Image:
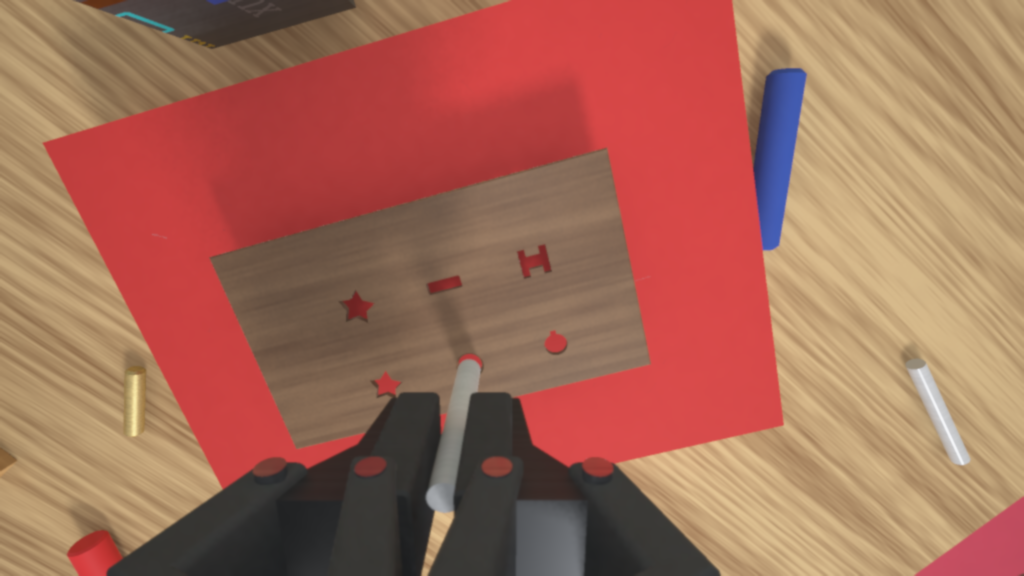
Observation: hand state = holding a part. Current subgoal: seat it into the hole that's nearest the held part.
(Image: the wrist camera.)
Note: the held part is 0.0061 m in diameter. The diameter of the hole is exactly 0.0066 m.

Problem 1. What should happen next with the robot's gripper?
It's lined up and straight, so push it straight in.
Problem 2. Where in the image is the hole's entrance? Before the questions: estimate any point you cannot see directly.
x=469, y=365
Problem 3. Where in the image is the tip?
x=469, y=369
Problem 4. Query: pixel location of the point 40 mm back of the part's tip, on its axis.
x=451, y=462
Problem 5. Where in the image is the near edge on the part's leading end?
x=471, y=359
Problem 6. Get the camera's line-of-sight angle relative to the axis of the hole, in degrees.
26°
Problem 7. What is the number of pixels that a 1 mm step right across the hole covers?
3.6
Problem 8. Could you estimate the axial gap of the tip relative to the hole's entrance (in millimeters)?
2.3 mm
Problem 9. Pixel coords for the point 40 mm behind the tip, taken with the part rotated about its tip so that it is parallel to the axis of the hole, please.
x=451, y=462
